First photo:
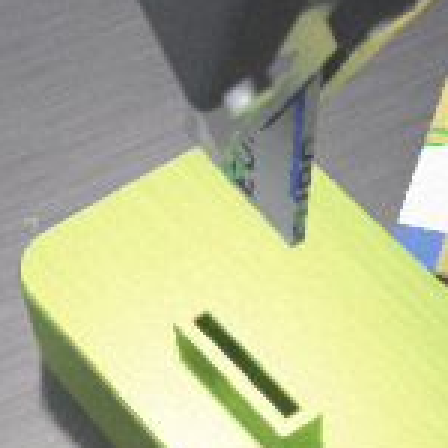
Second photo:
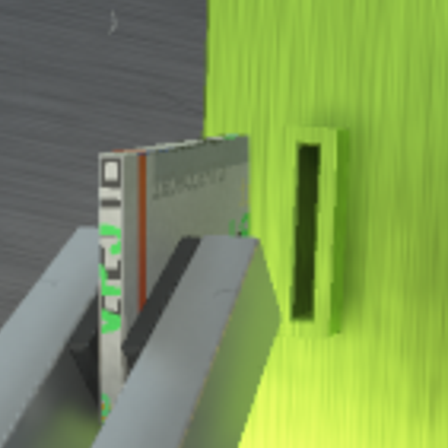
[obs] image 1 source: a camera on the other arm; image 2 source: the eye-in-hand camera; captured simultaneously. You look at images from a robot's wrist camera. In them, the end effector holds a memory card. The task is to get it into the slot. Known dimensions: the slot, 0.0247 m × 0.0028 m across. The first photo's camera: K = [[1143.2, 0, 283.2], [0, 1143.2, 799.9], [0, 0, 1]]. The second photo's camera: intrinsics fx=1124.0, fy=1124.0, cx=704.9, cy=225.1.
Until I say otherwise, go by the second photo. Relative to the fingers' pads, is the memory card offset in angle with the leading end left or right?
Left
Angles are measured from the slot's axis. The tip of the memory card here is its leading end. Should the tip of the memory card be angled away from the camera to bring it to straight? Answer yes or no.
no
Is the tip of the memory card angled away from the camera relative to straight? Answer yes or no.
yes
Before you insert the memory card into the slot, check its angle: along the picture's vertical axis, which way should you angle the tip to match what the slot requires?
Down
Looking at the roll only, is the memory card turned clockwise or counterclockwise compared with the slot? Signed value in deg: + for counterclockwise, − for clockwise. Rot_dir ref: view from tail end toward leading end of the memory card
0
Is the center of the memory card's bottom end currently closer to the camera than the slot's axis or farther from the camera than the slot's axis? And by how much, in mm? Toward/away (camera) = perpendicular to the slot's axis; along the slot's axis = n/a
Closer, 2.8 mm
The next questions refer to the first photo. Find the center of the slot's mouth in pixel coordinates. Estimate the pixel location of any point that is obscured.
[245, 363]
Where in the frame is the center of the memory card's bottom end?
[243, 188]
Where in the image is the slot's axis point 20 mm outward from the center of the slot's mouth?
[238, 260]
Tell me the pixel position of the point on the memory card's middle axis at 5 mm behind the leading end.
[244, 155]
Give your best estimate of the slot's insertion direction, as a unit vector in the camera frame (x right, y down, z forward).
[0.02, 0.37, 0.93]
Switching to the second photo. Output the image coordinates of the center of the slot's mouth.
[304, 232]
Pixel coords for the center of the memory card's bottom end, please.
[239, 238]
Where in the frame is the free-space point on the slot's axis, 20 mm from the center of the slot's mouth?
[249, 243]
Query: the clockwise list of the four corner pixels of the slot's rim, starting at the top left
[298, 144], [318, 145], [311, 320], [291, 318]
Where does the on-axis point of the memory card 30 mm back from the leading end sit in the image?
[121, 288]
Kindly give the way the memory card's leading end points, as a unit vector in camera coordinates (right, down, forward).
[-0.06, -0.14, 0.99]
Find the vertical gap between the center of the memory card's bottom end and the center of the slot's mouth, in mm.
29.4 mm
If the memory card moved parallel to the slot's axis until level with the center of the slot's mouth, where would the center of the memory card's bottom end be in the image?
[323, 224]
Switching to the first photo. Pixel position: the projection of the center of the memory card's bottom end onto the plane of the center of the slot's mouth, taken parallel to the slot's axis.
[253, 349]
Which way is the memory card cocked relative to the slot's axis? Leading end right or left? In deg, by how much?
Left, 5°
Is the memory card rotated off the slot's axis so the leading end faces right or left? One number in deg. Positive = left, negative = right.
5
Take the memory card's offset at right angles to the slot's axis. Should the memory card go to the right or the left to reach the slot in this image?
The left
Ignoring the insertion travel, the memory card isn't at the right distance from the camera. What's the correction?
Bring it closer to the camera.
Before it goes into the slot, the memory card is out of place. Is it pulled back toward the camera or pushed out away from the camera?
Pushed out
